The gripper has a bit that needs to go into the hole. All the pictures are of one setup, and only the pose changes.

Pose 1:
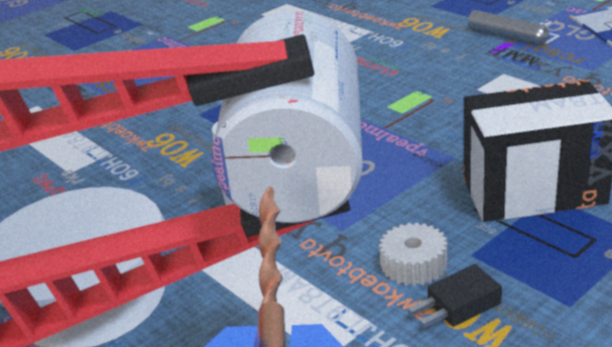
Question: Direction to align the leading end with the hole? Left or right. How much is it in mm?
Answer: 2 mm right
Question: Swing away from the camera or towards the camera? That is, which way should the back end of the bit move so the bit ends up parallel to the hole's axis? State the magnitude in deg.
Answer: 6 degrees away
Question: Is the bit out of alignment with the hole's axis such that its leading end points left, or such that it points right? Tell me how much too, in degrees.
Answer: 4 degrees left
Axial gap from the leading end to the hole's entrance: 15 mm

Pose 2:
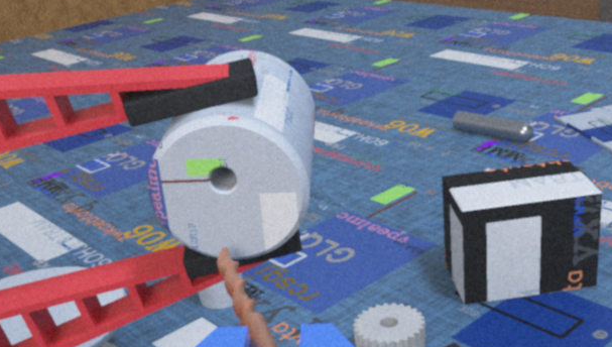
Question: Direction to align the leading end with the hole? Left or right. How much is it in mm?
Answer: 4 mm left
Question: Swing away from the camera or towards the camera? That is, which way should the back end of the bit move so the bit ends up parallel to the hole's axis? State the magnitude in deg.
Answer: 17 degrees away
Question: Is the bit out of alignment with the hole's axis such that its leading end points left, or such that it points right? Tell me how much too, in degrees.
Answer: 11 degrees left
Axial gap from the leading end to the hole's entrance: 4 mm

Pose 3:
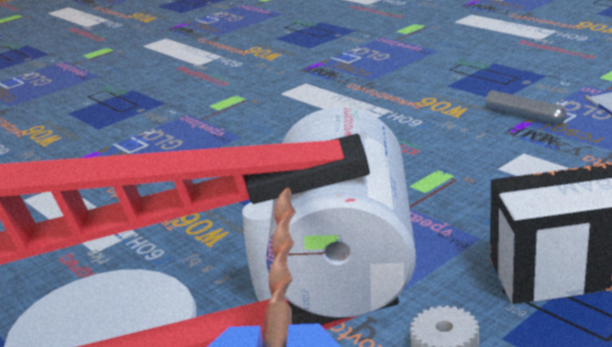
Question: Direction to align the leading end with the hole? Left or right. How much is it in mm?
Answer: 12 mm right
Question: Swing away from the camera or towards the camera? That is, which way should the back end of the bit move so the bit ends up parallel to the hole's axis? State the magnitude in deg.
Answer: 1 degree away
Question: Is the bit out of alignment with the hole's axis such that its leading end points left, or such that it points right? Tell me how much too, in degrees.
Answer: 1 degree left
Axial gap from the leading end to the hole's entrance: 3 mm

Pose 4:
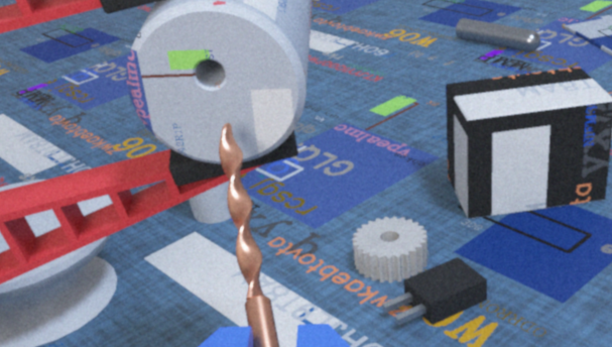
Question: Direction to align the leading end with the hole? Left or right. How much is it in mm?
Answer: 6 mm left
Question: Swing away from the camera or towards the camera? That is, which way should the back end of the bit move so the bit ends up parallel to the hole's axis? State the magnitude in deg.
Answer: 17 degrees towards
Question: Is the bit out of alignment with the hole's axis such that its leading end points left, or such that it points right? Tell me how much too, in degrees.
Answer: 18 degrees left
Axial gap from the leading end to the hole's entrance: 5 mm

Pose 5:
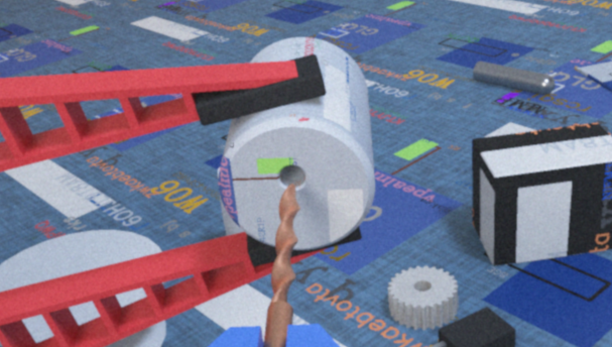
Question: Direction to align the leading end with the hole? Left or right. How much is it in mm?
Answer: 0 mm
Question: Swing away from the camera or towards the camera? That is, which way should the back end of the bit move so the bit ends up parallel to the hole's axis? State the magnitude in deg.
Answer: 0 degrees
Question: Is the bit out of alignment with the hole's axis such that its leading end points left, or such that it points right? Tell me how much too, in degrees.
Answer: 0 degrees
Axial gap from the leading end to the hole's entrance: 6 mm

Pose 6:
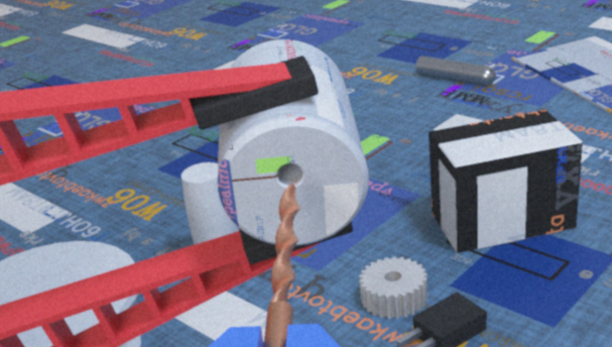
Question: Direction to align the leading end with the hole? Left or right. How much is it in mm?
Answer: 0 mm
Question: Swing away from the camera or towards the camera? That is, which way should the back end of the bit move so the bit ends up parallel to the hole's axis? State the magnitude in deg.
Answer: 0 degrees
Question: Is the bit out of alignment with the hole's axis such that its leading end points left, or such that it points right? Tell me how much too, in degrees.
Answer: 6 degrees right
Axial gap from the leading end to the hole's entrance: 12 mm

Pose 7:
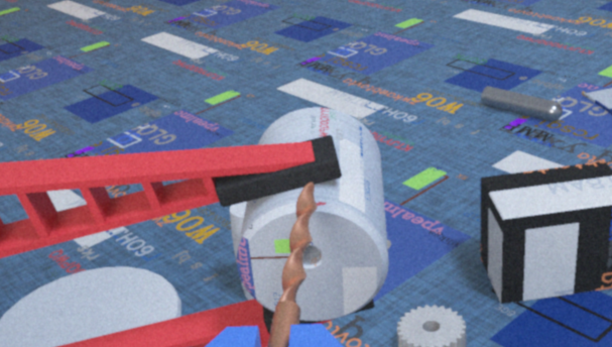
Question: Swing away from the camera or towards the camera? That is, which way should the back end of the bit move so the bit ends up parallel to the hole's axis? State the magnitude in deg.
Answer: 0 degrees
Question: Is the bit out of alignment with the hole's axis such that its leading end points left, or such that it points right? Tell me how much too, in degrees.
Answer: 3 degrees right
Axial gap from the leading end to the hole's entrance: 0 mm

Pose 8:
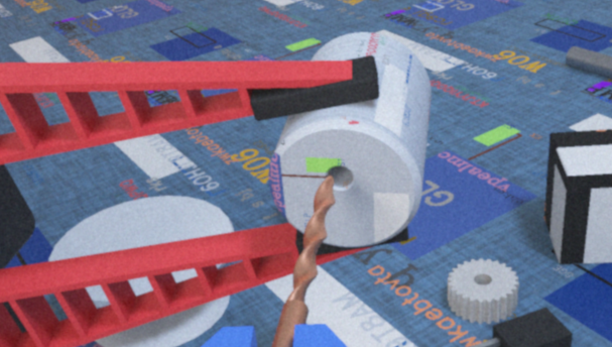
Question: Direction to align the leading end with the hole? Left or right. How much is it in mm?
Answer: 2 mm right
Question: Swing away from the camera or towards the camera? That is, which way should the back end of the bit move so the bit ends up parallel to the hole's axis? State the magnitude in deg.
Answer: 0 degrees
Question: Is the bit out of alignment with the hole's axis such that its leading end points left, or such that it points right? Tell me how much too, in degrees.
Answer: 0 degrees
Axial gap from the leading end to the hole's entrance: 8 mm
